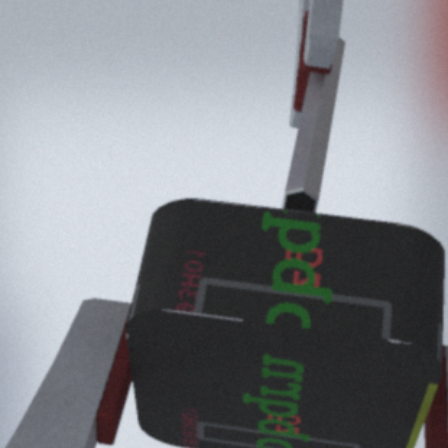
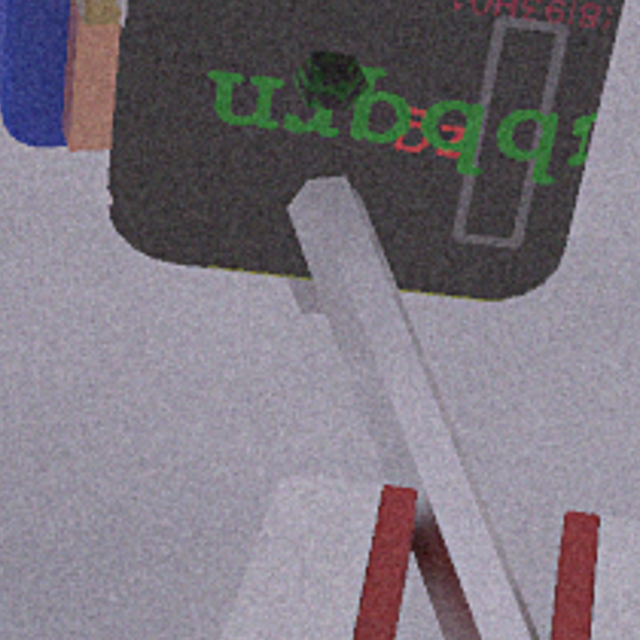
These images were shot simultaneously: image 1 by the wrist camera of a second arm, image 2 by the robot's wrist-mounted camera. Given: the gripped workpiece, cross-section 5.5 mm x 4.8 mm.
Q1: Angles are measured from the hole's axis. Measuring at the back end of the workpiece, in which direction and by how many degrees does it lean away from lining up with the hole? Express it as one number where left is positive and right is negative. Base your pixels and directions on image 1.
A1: -2°
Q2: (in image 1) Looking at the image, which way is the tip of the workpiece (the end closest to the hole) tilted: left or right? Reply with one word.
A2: left
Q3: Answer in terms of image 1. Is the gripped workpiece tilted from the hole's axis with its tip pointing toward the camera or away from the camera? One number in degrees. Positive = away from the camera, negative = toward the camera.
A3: -17
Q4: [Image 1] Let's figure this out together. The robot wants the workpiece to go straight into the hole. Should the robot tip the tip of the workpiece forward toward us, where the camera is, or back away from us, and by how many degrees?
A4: Back away from us, 17 degrees.
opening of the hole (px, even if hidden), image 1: [273, 277]
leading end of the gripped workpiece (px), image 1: [299, 204]
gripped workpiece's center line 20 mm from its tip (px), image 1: [314, 125]
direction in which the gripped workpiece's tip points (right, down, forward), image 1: [-0.19, 0.58, -0.79]
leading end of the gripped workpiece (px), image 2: [323, 200]
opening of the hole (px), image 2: [330, 81]
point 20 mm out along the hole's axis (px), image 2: [319, 243]
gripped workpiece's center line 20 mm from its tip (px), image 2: [398, 394]
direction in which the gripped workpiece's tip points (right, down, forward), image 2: [-0.24, -0.63, 0.74]
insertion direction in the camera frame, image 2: [0.05, -0.60, 0.80]
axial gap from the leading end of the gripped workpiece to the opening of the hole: 12.3 mm
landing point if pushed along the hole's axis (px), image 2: [329, 104]
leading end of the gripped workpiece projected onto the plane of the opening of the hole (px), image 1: [290, 280]
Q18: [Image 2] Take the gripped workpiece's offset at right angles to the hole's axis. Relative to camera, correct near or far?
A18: Near
